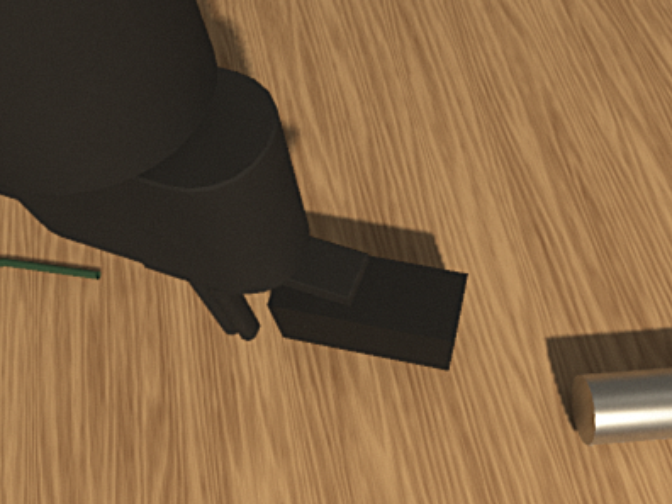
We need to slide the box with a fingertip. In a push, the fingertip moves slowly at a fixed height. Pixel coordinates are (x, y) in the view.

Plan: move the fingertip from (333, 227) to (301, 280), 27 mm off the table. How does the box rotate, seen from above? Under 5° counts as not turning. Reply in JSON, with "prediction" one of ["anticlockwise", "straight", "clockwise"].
{"prediction": "anticlockwise"}
